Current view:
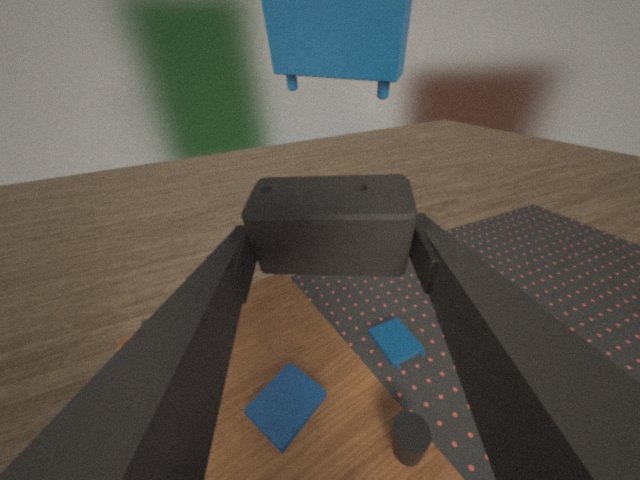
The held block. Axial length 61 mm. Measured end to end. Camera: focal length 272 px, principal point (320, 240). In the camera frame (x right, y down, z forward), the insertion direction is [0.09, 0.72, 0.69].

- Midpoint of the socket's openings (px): (312, 188)
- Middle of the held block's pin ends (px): (335, 93)
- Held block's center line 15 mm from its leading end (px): (333, 46)
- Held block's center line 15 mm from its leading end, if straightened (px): (332, 45)
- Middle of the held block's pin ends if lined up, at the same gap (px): (303, 119)
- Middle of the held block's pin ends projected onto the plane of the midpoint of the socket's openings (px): (337, 157)
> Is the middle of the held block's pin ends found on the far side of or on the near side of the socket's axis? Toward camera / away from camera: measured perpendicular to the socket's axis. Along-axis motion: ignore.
Far side
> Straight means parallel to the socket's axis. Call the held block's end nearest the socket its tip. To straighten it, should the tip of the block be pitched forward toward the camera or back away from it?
The tip should be pitched forward toward the camera.
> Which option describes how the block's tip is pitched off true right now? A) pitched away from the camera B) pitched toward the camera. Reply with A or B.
A
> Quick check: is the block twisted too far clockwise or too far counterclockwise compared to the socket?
clockwise
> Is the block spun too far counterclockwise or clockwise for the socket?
Clockwise
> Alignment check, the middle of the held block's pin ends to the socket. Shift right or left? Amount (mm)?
Left, 11.6 mm
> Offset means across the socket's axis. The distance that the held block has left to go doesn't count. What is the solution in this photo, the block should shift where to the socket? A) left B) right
A
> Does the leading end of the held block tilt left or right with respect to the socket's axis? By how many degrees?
Left, 1°
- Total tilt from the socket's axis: 2°
